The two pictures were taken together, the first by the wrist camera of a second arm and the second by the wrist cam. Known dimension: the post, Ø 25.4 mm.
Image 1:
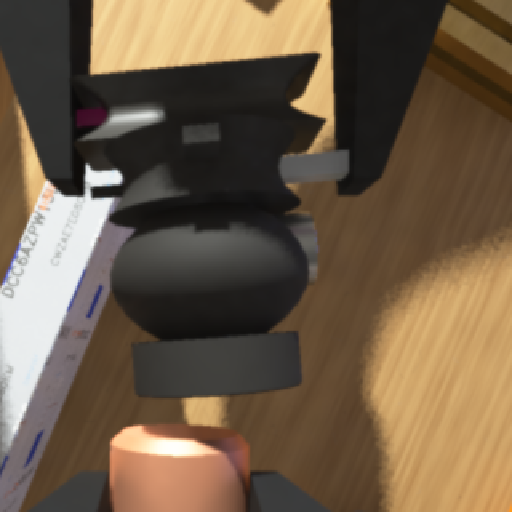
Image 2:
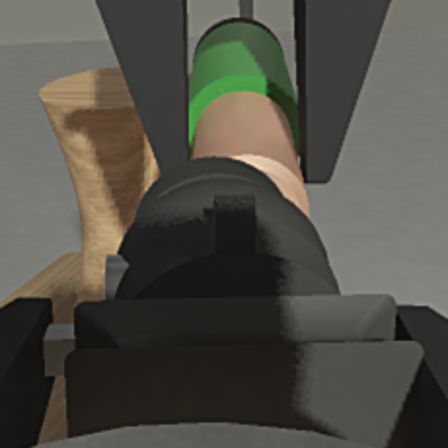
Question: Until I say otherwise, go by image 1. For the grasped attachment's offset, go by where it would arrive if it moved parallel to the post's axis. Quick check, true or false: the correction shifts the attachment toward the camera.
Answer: False
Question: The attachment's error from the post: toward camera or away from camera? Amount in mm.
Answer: Toward camera, 0.8 mm.
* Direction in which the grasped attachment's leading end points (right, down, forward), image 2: [-0.05, -0.26, 0.96]
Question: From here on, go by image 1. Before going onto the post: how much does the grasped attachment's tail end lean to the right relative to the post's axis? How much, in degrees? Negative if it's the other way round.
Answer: -5
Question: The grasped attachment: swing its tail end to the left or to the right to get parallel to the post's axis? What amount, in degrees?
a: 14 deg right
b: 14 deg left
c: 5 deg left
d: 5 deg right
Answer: d
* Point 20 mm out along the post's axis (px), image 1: (181, 323)
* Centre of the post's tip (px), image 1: (179, 431)
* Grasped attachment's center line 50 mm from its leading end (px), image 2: (239, 392)
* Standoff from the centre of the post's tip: 8.2 mm
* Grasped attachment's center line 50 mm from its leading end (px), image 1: (196, 120)
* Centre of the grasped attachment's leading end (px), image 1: (217, 388)
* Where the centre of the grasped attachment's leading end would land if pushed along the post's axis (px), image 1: (217, 433)
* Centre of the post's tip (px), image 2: (247, 217)
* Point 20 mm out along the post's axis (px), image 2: (250, 264)
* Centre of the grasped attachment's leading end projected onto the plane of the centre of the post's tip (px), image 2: (213, 212)
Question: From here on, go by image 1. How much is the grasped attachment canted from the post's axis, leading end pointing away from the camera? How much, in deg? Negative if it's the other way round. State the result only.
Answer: 1
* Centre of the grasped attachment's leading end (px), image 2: (212, 230)
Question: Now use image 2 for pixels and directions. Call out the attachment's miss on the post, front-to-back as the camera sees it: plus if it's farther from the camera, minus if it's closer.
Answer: -1.0 mm
